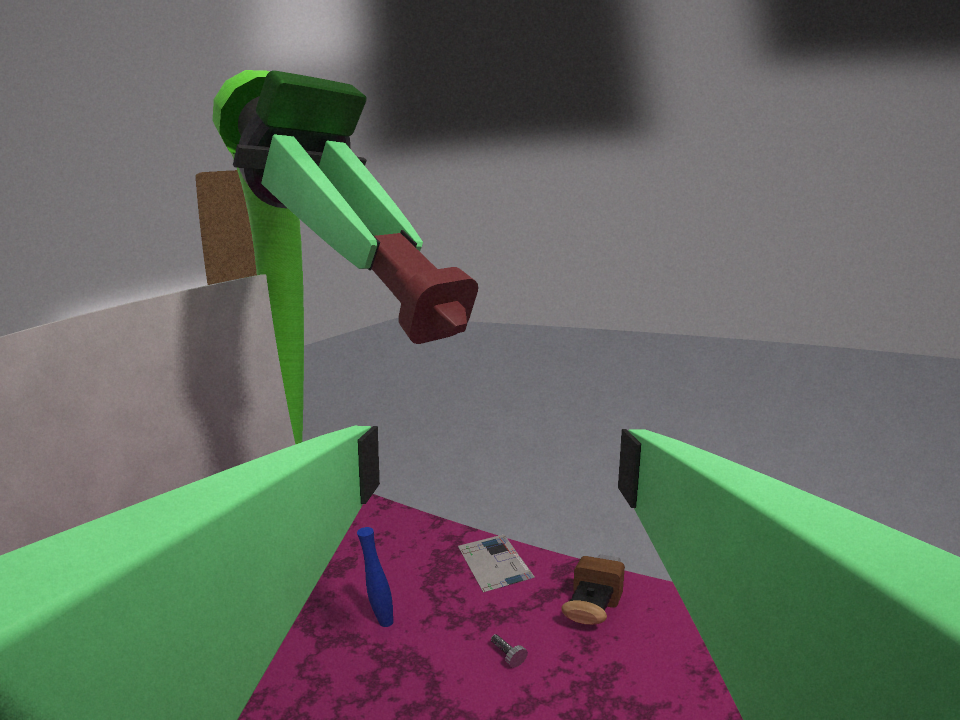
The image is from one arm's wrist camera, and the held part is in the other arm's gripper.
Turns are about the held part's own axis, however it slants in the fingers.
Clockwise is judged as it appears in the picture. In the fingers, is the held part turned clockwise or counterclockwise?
Counterclockwise
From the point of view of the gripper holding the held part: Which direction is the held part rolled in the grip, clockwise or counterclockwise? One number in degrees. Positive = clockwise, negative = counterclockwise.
9
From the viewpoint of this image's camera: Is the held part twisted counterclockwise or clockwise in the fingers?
Counterclockwise
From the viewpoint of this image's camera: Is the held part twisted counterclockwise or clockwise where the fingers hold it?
Counterclockwise
